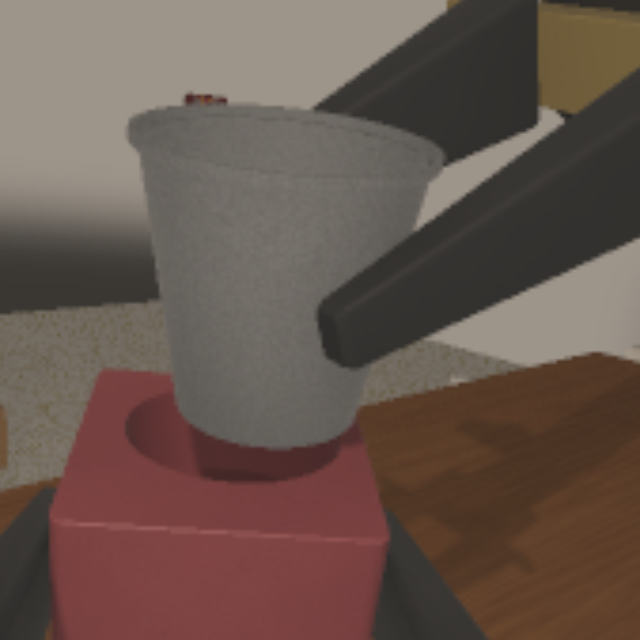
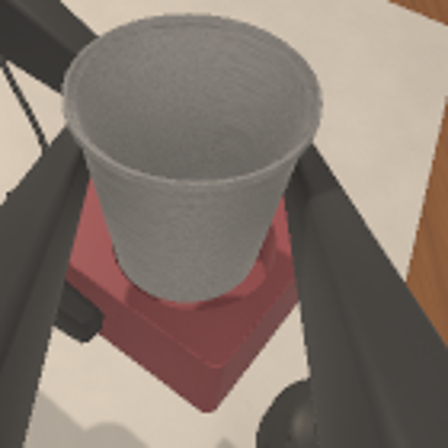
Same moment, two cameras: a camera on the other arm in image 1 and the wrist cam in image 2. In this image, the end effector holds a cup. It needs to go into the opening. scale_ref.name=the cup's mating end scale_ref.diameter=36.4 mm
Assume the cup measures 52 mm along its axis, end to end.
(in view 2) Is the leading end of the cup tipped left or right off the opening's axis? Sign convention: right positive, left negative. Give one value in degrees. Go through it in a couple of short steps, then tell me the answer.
Leading end at x=187, y=241
50 mm back along its center line: x=194, y=95
If it were straight, that would be at x=202, y=104
The difference has a component of 9.5 px left
At about 4.76 px/mm, that's 9.5 / 4.76 = 2.0 mm
Its rear end leans asin(2.0 / 50) = 2° that way, so its leading end points right
=> 2

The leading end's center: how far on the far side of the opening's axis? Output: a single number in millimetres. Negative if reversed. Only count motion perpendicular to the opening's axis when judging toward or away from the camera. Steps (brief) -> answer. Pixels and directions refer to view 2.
View 2: leading end at x=187, y=241, opening at x=195, y=236
View 1: leading end at x=266, y=402, opening at x=234, y=430
Let g be the gap along the axis, d the offset away from view 2's camera, and s the offset to the right in view 2
s ≈ -1.8 mm
In view 2 it looks -1.5 mm out along the axis: 0.58 g + 0.82 d + 0.01 s = -1.5
In view 1 it looks 6.1 mm out along the axis: 0.9 g - 0.24 d + 0.36 s = 6.1
Solving: g = 5.9 mm, d = -6.0 mm
=> -6.0

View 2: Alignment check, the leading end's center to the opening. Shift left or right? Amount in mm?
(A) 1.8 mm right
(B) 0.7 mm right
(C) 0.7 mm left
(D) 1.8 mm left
A

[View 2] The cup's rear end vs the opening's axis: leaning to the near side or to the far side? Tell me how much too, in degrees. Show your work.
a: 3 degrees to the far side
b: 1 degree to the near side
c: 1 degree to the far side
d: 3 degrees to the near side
If it were straight, the cup would be seen about 35° from end-on
It's seen about 38° from end-on
Its rear end leans 38 - 35 = 3° to the far side, so its leading end points to the near side
=> a

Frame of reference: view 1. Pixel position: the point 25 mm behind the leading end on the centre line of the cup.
x=276, y=284

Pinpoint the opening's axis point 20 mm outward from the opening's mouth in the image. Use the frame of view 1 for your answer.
x=242, y=337

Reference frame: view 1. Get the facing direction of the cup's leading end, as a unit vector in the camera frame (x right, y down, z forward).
[-0.10, 0.84, 0.53]

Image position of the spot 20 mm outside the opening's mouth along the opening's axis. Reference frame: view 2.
x=200, y=190

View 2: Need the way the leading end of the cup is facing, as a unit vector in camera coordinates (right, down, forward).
[-0.09, 0.72, 0.68]

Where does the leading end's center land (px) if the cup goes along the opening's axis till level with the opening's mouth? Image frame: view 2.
x=186, y=254

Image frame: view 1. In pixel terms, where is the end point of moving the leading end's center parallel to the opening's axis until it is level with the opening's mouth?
x=263, y=429
